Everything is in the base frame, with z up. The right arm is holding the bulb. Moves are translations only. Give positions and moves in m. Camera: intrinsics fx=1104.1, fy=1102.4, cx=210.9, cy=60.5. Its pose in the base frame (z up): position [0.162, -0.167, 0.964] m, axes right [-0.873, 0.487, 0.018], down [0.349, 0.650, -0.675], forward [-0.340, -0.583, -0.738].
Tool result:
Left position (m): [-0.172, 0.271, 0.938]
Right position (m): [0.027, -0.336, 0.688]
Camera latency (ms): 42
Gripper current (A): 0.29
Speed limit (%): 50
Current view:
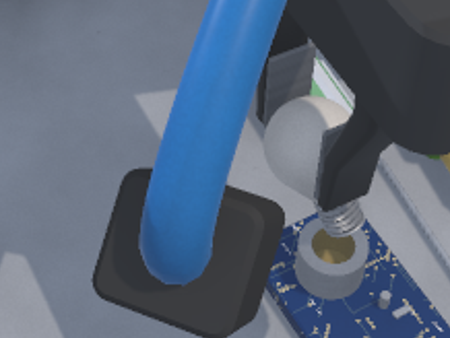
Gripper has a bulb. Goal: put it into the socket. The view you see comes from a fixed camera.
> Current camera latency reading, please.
42 ms
